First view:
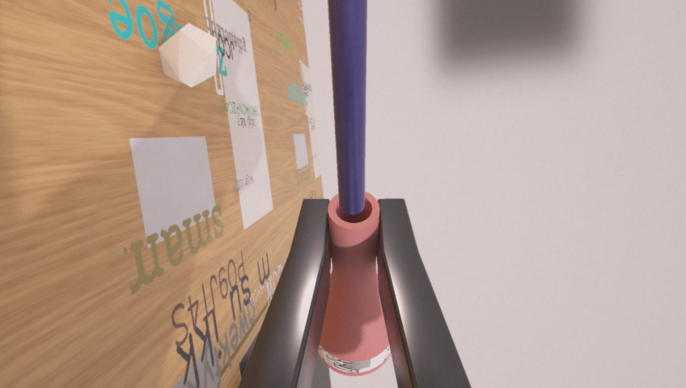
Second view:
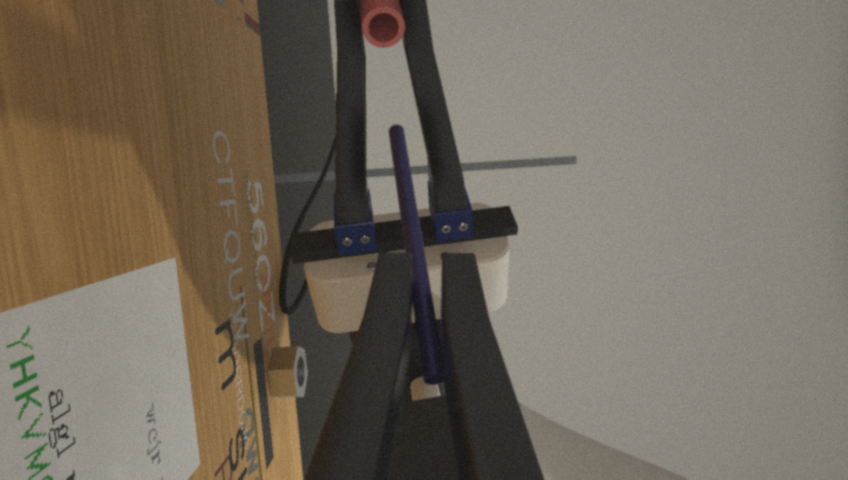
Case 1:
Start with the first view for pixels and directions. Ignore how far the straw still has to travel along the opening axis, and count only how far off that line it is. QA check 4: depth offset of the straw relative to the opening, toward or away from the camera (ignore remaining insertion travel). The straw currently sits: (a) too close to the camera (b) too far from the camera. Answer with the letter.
a
